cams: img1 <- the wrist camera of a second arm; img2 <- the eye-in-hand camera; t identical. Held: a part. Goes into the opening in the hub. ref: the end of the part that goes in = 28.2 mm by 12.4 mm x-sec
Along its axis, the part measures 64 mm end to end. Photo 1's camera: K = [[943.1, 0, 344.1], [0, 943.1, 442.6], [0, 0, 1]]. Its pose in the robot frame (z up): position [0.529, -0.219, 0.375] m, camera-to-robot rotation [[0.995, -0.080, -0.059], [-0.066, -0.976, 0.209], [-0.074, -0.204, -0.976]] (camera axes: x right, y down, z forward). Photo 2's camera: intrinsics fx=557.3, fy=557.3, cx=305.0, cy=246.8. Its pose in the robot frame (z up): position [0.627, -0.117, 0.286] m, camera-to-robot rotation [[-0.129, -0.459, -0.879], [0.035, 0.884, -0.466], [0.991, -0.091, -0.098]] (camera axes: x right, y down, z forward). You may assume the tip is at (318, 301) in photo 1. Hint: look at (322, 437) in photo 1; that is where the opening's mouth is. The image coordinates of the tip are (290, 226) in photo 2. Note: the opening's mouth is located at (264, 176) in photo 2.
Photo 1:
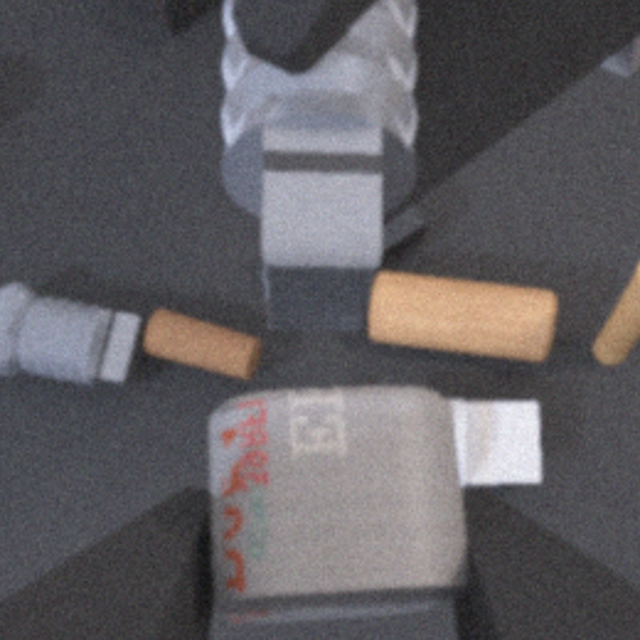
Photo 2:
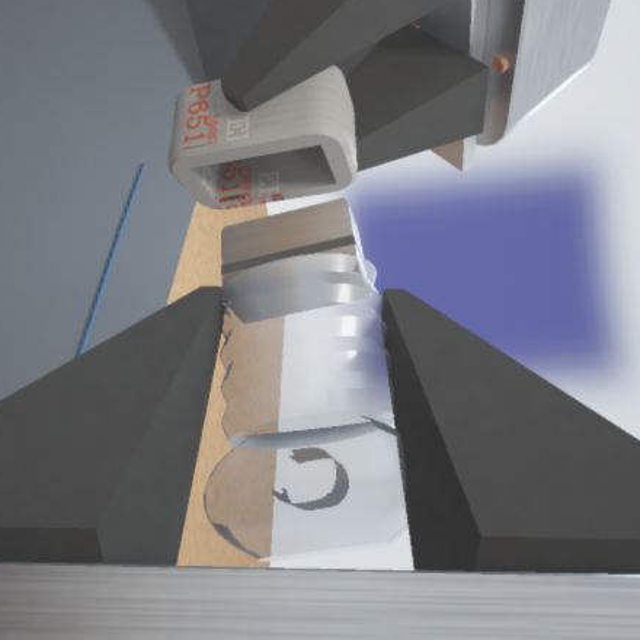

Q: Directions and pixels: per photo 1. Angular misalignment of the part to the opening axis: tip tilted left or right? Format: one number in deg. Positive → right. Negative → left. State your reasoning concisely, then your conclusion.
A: Tip at (318, 301)
20 mm back along its center line: (319, 140)
If it were straight, that would be at (308, 150)
The difference has a component of 10.8 px right
At about 8.21 px/mm, that's 10.8 / 8.21 = 1.3 mm
Its tail end leans asin(1.3 / 20) = 4° that way, so its tip points left
Final answer: -4

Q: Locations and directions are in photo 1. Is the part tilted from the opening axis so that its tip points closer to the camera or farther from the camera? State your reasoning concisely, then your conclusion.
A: Tip at (318, 301)
20 mm back along its center line: (319, 140)
If it were straight, that would be at (308, 150)
The difference has a component of 10.0 px closer to the camera
At about 4.48 px/mm, that's 10.0 / 4.48 = 2.2 mm
Its tail end leans asin(2.2 / 20) = 6° that way, so its tip points farther from the camera
Final answer: farther

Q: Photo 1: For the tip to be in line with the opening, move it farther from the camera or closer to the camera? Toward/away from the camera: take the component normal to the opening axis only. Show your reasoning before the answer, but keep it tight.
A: Photo 1: tip at (318, 301), opening at (322, 437)
Photo 2: tip at (290, 226), opening at (264, 176)
Let g be the gap along the axis, d the offset away from photo 1's camera, and s the offset to the right in photo 1
s ≈ 0.5 mm
In photo 1 it looks 16.0 mm out along the axis: 0.97 g - 0.24 d = 16.0
In photo 2 it looks 6.1 mm across the axis (right is positive): -0.96 d - 0.29 s = 6.1
Solving: g = 14.9 mm, d = -6.5 mm
Final answer: farther

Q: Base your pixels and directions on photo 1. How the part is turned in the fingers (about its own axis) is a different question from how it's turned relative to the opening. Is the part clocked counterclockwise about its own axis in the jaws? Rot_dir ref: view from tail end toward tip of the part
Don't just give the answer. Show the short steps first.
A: Across its tip, its midline runs from (268, 300) to (367, 302)
Square in the fingers, that would run from (270, 304) to (367, 299)
So it's rolled about 15° counterclockwise
Final answer: yes

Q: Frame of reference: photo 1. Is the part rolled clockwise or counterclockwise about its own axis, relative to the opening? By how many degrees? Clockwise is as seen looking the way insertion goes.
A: clockwise, 1°

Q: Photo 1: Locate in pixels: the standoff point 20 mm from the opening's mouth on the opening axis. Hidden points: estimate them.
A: (312, 284)

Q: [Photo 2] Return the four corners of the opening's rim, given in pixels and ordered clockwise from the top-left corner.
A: (189, 168), (321, 144), (337, 183), (217, 203)

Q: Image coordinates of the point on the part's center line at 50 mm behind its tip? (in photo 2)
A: (315, 461)

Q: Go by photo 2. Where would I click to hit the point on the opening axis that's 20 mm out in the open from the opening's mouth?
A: (262, 251)

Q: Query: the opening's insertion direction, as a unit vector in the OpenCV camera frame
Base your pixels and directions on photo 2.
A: [-0.01, -0.89, 0.46]

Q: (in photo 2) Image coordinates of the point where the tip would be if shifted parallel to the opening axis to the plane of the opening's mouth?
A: (291, 171)

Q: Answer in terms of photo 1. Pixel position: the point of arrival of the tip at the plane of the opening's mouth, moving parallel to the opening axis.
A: (325, 423)

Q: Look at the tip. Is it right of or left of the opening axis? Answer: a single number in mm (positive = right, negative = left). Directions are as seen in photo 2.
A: 6.2

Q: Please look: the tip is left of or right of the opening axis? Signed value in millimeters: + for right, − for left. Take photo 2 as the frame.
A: 6.2
